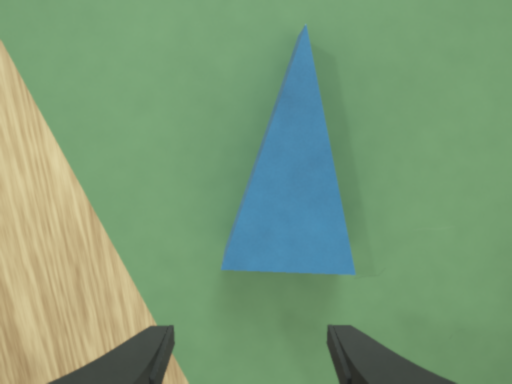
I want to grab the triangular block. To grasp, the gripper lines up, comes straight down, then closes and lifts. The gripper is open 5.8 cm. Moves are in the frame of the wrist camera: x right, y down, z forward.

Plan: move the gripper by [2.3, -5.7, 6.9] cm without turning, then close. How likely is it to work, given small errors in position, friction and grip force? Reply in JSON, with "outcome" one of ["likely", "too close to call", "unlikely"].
{"outcome": "too close to call"}

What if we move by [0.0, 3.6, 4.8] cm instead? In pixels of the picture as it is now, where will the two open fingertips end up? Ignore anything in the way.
[195, 368] and [309, 368]

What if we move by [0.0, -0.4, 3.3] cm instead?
[190, 298] and [314, 298]

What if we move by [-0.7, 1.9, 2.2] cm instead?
[169, 358] and [301, 357]

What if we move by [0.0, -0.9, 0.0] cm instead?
[174, 311] and [326, 311]

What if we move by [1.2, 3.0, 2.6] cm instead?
[214, 380] and [343, 379]

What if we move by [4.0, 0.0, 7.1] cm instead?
[272, 286] and [373, 286]

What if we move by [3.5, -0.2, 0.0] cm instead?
[266, 327] and [417, 327]
